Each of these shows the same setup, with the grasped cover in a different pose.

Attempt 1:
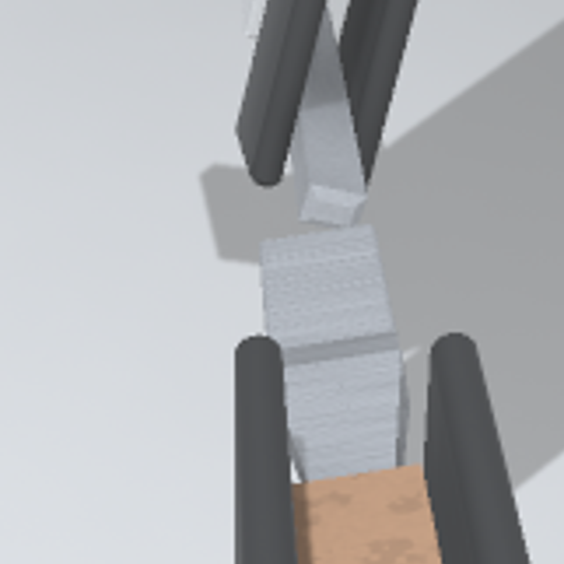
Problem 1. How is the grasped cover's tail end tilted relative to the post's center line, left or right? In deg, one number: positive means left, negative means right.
0
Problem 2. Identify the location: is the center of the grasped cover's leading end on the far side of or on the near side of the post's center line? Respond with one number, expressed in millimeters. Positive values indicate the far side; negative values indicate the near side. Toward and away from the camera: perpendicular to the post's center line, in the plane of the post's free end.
-1.4
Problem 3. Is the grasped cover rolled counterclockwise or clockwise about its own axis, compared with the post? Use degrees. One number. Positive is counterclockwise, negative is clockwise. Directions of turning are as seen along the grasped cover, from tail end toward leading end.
24
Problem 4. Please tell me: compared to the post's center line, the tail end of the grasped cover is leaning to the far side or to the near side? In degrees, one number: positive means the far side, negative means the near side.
0
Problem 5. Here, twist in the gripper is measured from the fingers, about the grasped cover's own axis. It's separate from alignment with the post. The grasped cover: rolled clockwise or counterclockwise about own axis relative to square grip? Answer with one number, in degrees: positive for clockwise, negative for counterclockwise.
-9
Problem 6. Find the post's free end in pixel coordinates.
[334, 213]

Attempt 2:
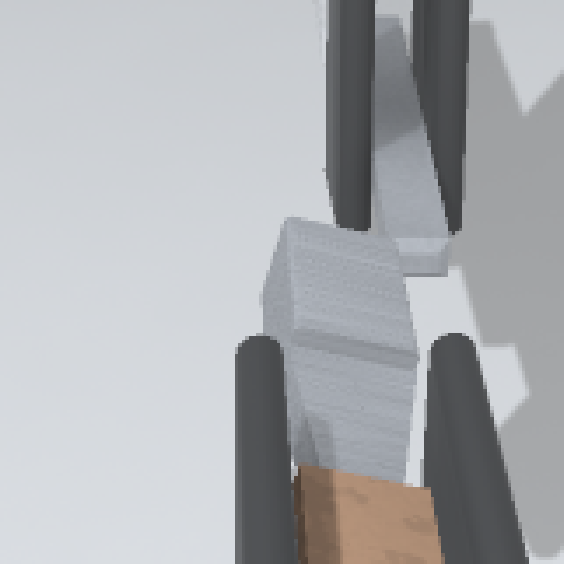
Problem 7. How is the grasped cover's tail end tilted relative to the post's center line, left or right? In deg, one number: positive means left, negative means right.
0
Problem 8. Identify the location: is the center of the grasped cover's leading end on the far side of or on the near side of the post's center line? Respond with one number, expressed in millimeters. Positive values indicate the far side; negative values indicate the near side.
-2.1
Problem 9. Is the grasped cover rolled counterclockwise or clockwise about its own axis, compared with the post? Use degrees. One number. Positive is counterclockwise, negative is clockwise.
-15
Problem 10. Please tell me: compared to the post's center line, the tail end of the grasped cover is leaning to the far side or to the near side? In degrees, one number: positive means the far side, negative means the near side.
-1
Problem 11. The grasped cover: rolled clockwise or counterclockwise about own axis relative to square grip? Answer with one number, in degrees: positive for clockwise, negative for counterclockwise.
15
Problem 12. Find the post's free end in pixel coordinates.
[418, 263]

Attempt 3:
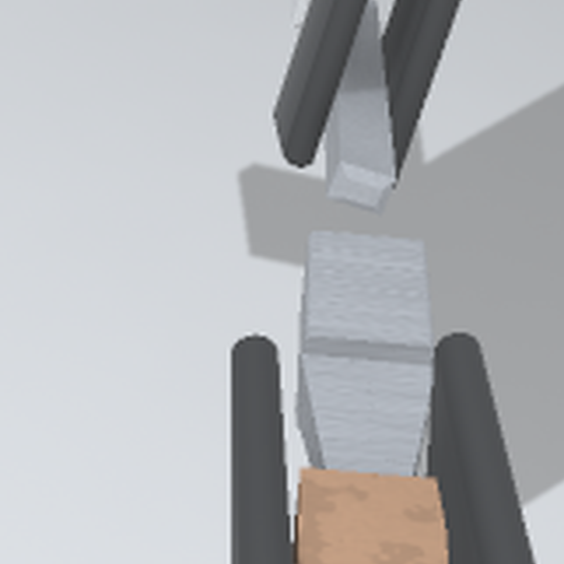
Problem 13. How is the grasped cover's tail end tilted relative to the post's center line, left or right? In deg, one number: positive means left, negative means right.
1
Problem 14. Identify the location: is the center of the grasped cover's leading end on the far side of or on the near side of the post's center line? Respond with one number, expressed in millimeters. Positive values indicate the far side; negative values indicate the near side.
1.1
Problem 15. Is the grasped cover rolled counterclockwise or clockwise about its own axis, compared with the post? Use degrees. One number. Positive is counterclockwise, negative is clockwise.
13
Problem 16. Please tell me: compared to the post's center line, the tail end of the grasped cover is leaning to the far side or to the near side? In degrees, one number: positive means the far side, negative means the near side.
0
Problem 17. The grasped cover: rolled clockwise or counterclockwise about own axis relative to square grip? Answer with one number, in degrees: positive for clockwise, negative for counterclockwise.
4
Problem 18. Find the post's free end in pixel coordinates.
[361, 193]

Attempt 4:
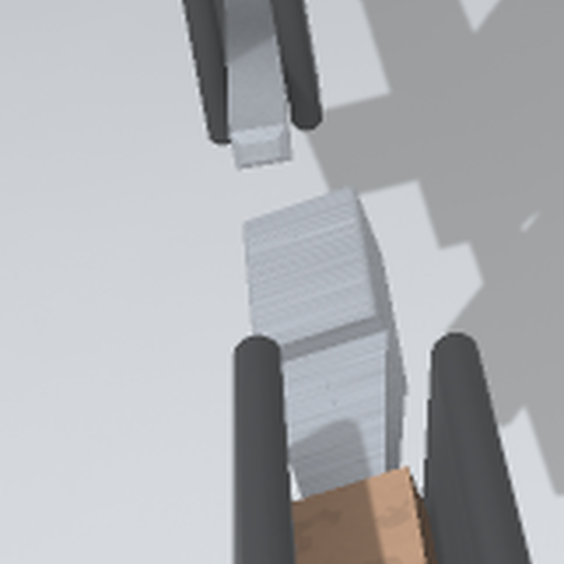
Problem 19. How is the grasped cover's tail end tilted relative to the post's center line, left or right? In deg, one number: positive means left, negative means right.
-1
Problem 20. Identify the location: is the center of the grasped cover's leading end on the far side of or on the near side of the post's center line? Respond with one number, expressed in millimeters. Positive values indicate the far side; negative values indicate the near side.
-2.1
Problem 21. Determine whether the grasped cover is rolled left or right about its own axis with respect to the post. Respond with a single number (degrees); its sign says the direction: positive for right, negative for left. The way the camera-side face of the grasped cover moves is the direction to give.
-10
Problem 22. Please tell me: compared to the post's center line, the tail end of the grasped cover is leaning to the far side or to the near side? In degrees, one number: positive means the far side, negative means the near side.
6
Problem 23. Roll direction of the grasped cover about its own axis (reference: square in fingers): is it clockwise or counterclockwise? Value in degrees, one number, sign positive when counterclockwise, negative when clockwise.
20
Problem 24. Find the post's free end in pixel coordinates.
[261, 151]

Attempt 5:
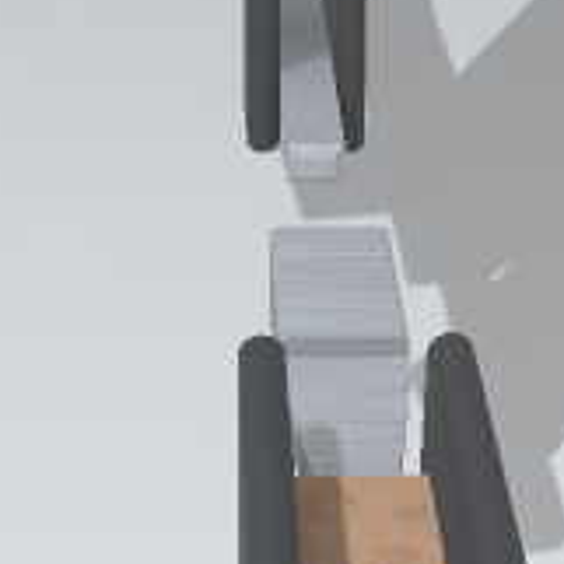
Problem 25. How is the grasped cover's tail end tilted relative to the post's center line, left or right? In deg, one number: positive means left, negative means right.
0
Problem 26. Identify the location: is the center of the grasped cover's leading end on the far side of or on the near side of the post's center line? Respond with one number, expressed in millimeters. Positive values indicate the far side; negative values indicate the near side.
0.0
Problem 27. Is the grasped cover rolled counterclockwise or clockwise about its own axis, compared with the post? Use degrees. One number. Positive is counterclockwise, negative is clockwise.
0
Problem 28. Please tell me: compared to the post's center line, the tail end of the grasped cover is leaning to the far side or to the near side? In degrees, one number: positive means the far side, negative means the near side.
0
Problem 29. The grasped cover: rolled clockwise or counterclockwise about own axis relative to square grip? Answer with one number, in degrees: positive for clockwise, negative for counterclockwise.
0
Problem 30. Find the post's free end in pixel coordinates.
[315, 167]

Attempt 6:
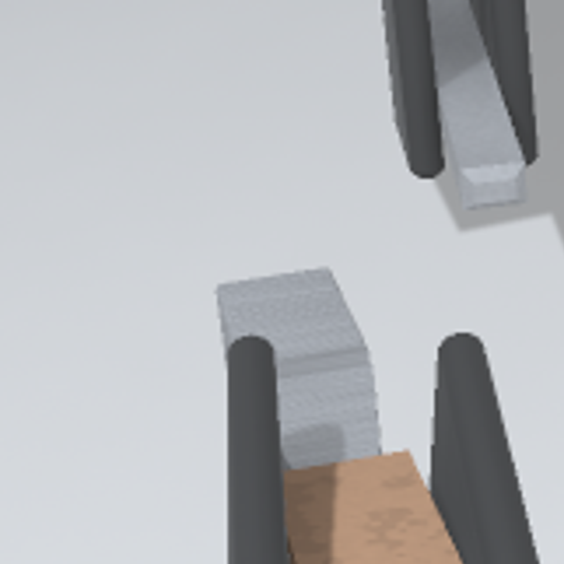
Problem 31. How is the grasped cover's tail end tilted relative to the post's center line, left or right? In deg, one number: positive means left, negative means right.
-7
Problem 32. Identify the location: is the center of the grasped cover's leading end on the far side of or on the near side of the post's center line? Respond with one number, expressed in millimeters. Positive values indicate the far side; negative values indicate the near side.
8.0
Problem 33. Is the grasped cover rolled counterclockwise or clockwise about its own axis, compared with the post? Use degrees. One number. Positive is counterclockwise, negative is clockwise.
-1
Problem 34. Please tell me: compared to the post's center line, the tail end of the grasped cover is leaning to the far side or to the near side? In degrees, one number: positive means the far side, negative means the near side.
-9
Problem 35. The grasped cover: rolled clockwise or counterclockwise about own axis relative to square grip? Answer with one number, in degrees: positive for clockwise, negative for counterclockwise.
-7
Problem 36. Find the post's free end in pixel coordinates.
[495, 191]
